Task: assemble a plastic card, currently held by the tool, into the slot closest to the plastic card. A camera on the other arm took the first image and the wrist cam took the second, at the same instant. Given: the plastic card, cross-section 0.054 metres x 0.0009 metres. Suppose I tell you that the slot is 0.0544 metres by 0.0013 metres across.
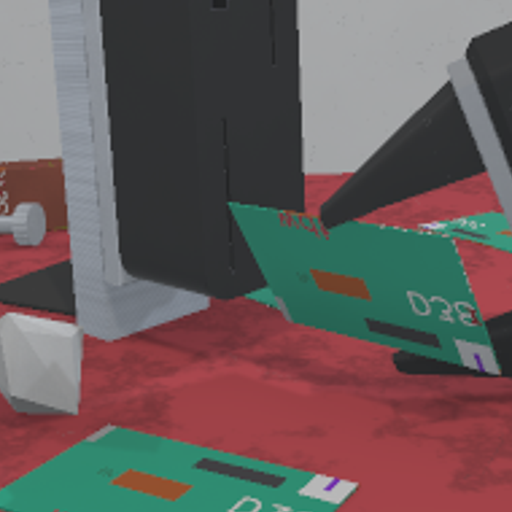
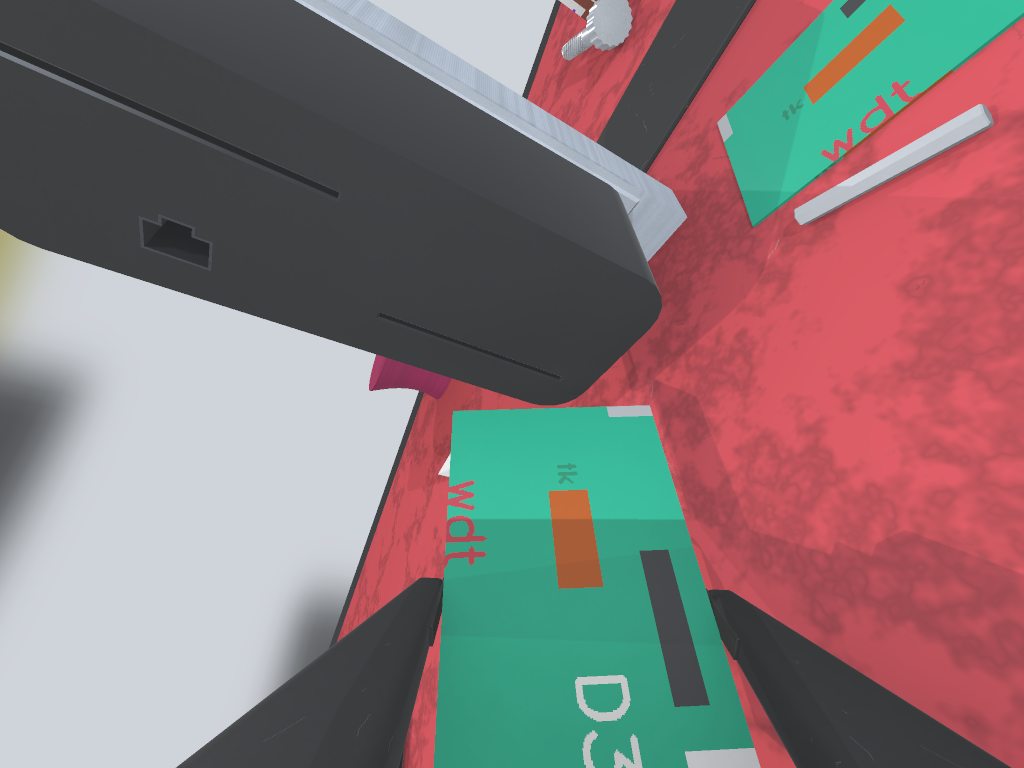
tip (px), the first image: [258, 263]
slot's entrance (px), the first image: [229, 196]
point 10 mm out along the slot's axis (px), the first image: [250, 199]
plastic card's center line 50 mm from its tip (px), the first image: [375, 287]
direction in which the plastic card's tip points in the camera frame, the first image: [-0.69, -0.11, 0.71]
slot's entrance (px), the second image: [477, 350]
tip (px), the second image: [551, 408]
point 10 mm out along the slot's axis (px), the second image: [477, 377]
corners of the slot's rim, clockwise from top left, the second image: [383, 315], [559, 377], [556, 379], [382, 319]
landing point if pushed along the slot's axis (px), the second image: [547, 374]
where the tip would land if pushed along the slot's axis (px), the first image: [233, 258]
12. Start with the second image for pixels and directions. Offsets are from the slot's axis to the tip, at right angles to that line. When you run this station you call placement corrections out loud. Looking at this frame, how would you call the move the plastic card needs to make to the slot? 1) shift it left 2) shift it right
1
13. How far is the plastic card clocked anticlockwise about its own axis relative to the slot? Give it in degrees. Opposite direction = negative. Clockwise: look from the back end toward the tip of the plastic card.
+29
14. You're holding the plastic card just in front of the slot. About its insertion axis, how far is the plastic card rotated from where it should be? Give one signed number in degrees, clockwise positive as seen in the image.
-29°
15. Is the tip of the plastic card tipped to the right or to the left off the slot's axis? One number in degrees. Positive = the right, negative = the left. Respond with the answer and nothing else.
0
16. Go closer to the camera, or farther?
Closer.
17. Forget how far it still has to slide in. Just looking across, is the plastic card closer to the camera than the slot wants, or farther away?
farther away
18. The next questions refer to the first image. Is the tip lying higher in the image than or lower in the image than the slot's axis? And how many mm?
lower, 21.4 mm
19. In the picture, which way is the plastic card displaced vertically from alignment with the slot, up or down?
Down
